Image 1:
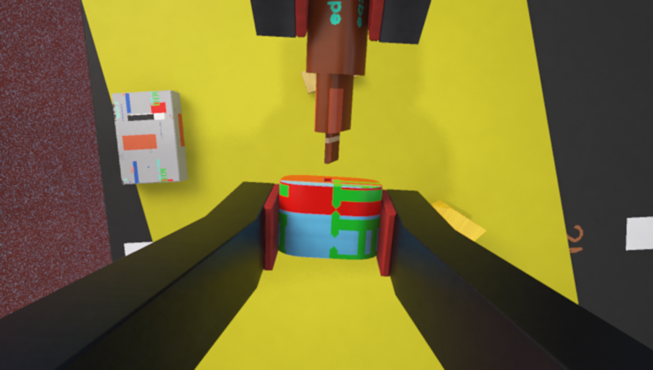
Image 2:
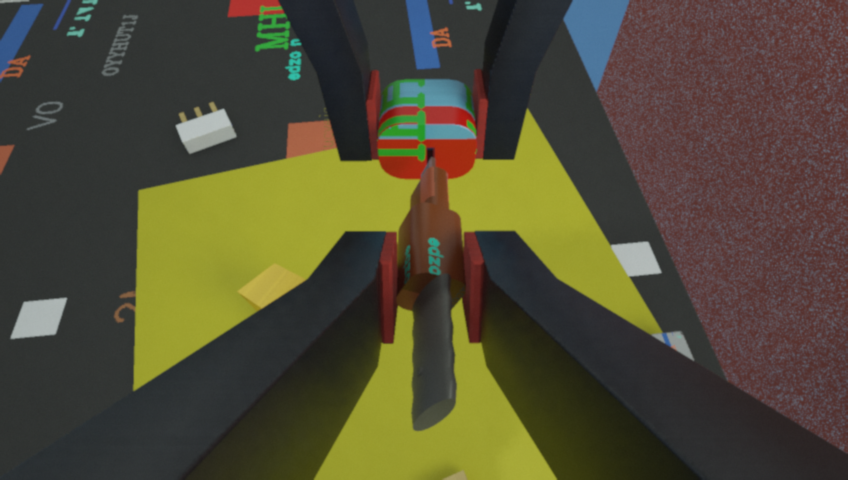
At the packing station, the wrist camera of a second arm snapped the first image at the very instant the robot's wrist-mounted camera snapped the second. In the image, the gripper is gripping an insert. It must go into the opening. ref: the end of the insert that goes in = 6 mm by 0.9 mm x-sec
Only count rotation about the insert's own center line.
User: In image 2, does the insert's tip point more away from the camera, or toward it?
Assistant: Away
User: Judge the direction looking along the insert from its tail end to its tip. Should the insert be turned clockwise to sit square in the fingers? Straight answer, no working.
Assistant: No
